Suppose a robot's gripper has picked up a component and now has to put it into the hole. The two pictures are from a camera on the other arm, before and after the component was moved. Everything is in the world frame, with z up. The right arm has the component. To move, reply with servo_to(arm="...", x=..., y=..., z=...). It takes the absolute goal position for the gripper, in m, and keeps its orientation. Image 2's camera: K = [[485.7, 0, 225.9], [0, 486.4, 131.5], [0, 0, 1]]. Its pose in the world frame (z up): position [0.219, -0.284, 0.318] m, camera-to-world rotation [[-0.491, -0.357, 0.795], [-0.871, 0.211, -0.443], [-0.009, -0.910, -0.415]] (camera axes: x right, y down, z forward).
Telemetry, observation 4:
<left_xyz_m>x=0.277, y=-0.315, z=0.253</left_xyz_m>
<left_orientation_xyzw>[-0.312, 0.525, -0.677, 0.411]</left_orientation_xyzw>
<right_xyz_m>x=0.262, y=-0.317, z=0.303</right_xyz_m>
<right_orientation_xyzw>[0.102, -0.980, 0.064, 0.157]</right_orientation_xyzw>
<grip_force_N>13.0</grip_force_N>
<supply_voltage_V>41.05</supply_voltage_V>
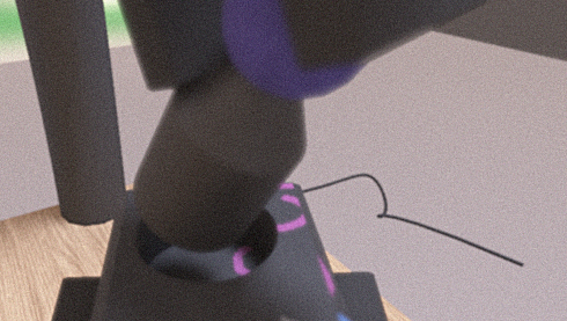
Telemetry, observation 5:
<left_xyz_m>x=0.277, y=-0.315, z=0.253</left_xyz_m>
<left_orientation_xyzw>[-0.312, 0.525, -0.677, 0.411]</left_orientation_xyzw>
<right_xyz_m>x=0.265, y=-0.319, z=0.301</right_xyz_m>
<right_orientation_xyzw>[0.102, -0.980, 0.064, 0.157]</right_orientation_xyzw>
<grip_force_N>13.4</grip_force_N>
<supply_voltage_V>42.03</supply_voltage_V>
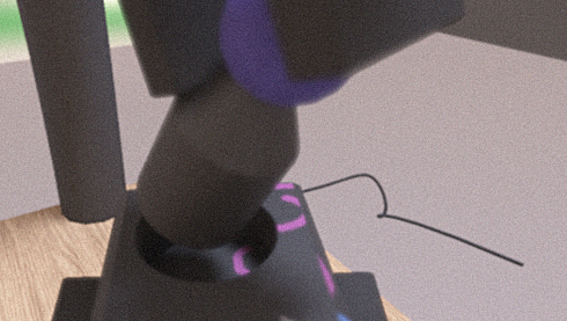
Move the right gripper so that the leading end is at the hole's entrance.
servo_to(arm="right", x=0.262, y=-0.320, z=0.296)

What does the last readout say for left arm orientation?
[-0.312, 0.525, -0.677, 0.411]
